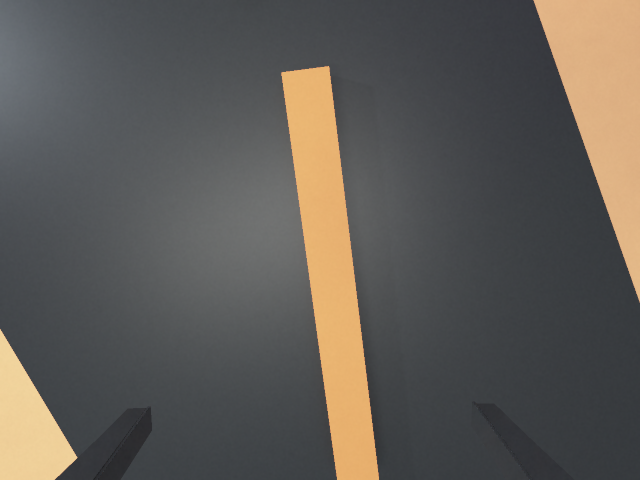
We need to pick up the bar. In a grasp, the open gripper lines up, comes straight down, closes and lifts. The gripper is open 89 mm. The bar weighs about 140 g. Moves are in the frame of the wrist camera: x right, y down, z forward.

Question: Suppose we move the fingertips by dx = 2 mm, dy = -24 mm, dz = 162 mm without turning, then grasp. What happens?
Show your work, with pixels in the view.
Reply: Open fingertips: [252, 278] and [385, 277]
Their height above the table: 9 mm
Way in: clear.
The fingers overlap it by 10 mm from their tips.
Width at the pads: 29 mm
Once gripped, the pads press on it about 5° from head-on.
Weight: about 140 g
Center of mass: [333, 288], 7 mm horizontally from the middle of where it's gripped
The pads can hold that.
Answer: It's held firmly, and lifts cleanly.
